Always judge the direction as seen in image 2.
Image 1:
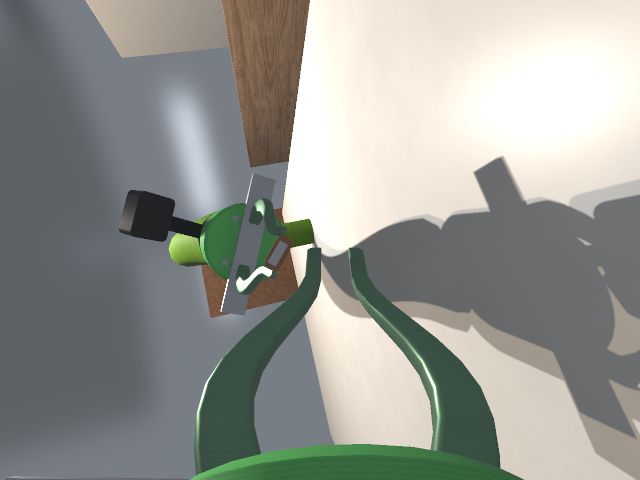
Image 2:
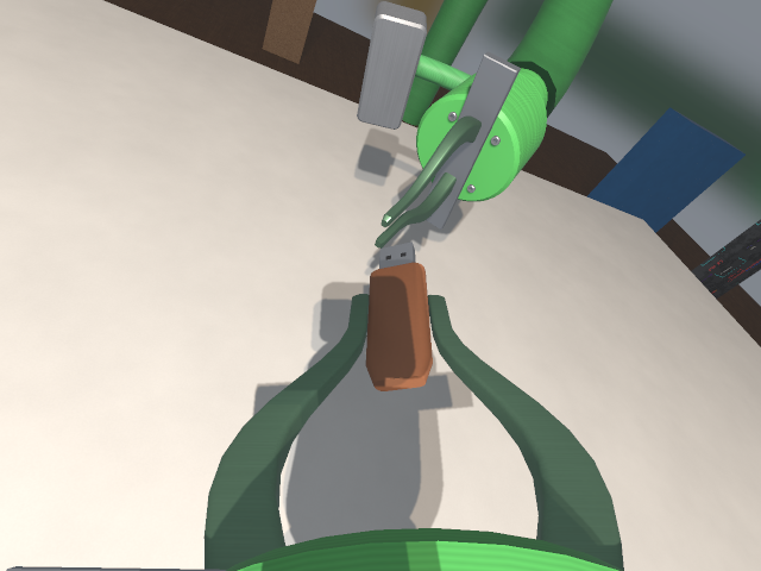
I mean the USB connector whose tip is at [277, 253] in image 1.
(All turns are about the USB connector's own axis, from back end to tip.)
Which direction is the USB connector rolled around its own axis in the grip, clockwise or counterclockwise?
Counterclockwise
